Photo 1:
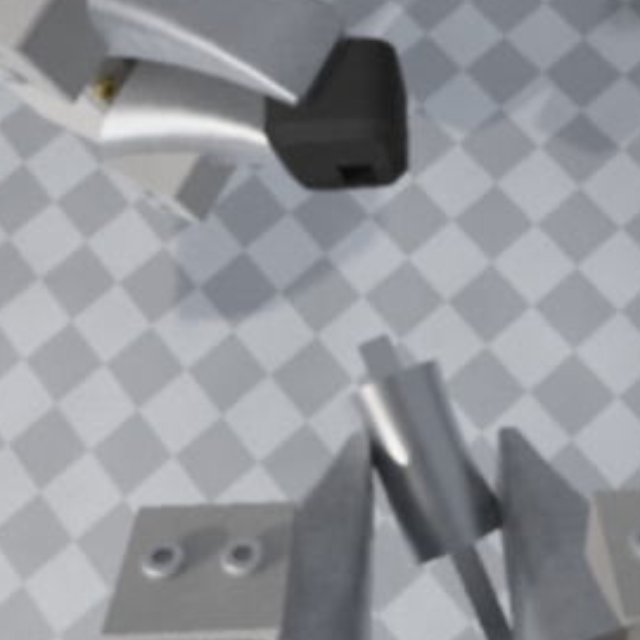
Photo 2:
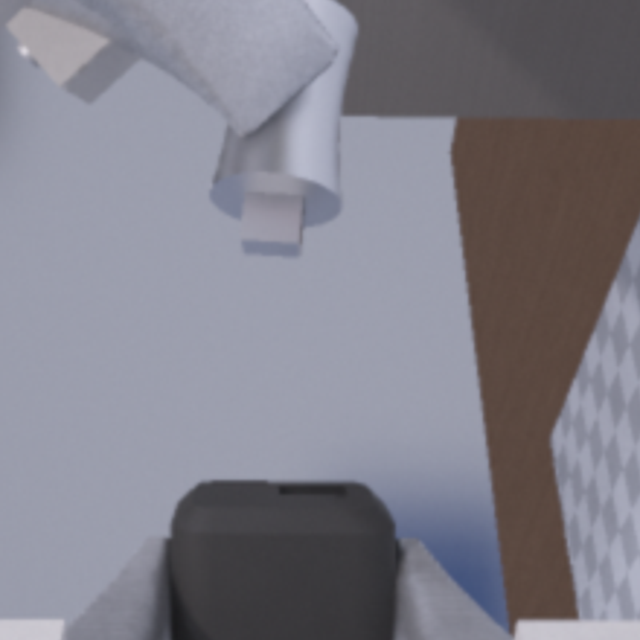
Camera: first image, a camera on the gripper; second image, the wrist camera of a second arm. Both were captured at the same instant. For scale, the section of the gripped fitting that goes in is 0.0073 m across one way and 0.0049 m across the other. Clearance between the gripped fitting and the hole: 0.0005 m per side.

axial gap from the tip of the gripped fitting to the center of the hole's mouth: 29.6 mm

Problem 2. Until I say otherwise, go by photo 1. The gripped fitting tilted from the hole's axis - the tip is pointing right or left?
left

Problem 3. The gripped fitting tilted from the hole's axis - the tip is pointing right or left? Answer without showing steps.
left
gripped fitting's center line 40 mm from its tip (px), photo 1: [481, 595]

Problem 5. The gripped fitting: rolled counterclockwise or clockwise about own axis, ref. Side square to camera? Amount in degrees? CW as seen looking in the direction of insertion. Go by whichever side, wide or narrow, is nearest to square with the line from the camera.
clockwise, 1 deg

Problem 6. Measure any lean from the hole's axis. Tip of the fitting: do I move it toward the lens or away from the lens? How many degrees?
Away from the lens, 3°

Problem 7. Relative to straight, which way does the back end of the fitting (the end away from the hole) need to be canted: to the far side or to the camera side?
Camera side
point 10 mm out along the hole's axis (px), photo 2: [313, 409]
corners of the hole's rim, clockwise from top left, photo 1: [335, 166], [371, 163], [379, 181], [344, 184]
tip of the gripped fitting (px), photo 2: [270, 248]
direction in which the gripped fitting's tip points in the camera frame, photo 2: [-0.10, 0.94, -0.32]

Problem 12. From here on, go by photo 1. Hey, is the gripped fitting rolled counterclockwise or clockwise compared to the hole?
clockwise
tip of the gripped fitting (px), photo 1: [372, 342]
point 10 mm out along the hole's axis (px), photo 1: [358, 231]
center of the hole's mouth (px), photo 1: [358, 174]

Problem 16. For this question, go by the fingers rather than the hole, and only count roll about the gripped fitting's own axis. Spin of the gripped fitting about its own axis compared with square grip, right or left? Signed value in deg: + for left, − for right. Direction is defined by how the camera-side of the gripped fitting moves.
-1

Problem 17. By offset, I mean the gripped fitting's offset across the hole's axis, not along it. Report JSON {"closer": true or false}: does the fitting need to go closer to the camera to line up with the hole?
{"closer": false}

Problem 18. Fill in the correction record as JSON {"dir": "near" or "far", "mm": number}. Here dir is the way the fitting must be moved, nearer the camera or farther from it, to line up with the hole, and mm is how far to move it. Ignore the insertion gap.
{"dir": "far", "mm": 5.9}
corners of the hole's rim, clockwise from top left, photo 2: [278, 485], [344, 485], [348, 495], [279, 494]
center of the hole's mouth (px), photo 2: [312, 490]
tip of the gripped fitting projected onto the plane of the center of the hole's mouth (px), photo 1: [369, 160]
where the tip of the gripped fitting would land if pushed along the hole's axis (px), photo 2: [267, 485]
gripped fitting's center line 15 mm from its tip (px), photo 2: [282, 141]

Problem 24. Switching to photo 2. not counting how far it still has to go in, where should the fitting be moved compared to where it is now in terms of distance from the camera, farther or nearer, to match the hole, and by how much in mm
nearer, 2.6 mm
